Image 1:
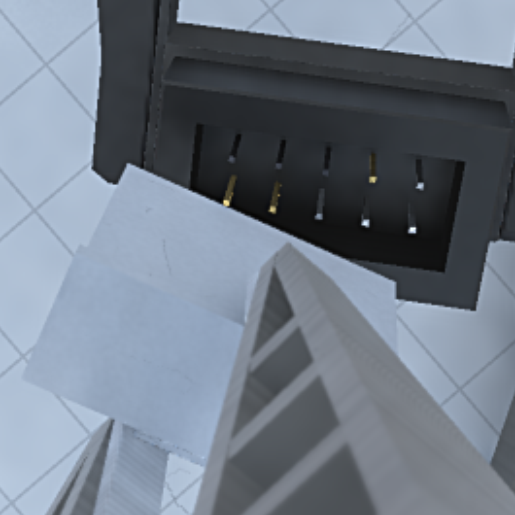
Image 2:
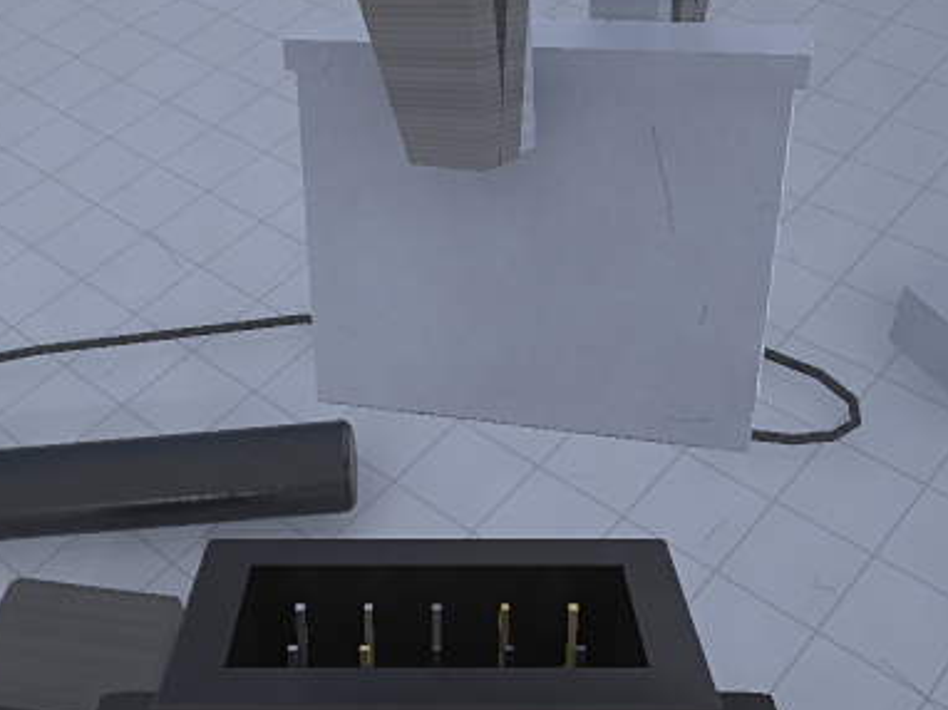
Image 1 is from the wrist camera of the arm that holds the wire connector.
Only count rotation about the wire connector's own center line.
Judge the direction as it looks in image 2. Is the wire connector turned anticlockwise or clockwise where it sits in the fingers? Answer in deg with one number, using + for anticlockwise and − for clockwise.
18

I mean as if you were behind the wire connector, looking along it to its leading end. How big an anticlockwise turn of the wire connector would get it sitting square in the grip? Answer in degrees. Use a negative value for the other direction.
-18

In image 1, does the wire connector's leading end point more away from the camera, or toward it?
Away

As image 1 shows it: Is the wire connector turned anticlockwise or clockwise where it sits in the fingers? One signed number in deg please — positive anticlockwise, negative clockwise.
18
